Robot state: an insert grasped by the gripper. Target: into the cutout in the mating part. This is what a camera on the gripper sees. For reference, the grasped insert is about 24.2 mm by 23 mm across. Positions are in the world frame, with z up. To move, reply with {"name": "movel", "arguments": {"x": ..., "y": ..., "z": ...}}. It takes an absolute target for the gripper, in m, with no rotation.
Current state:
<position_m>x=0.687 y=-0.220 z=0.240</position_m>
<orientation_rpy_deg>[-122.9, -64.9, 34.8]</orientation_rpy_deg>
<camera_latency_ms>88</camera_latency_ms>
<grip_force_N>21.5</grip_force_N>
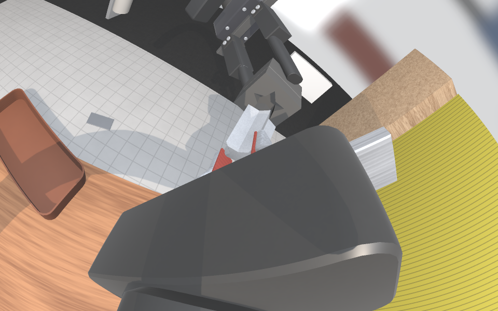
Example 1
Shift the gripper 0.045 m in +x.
{"name": "movel", "arguments": {"x": 0.732, "y": -0.220, "z": 0.240}}
